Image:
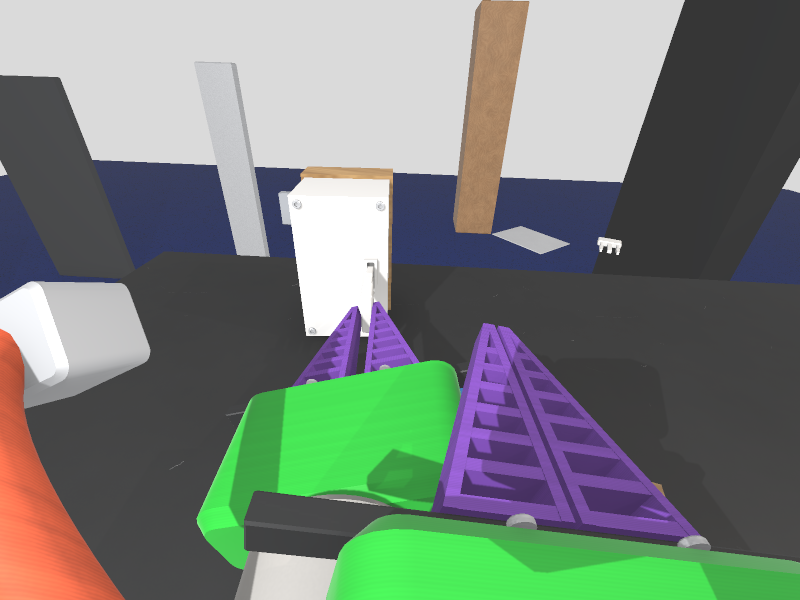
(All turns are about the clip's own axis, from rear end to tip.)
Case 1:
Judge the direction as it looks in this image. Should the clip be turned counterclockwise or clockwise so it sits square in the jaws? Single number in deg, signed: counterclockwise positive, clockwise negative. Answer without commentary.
+15
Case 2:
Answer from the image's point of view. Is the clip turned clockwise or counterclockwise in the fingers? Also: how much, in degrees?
Clockwise, 15°
